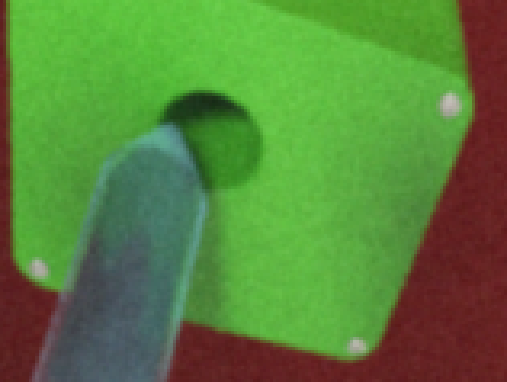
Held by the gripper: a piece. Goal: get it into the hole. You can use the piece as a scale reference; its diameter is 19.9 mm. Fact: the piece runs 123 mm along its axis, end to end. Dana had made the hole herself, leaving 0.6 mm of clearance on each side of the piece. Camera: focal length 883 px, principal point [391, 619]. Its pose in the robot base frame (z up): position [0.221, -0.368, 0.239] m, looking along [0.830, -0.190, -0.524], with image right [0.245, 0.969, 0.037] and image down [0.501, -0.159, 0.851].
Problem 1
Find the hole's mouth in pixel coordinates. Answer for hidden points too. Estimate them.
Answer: [210, 146]
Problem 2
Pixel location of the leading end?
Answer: [170, 136]
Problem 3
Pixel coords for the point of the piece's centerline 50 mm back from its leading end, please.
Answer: [121, 309]
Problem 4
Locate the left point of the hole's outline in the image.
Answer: [158, 130]
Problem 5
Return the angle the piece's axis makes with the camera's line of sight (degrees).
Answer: 36 degrees
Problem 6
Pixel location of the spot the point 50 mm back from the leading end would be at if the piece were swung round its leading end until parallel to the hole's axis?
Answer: [143, 297]
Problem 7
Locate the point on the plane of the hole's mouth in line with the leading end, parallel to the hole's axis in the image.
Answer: [170, 135]
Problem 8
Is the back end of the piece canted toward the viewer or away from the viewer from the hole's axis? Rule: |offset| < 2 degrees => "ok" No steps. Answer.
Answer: away
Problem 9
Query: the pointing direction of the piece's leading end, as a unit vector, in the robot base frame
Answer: [-0.03, 0.10, -0.99]
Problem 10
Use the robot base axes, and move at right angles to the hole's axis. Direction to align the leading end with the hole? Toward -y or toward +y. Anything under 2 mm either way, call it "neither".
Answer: +y
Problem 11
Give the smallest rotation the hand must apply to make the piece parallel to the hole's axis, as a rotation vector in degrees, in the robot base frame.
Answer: [-6, -2, 0]
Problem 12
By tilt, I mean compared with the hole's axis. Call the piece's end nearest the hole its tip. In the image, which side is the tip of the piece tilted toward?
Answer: Right
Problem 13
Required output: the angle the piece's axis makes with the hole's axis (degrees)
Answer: 6 degrees
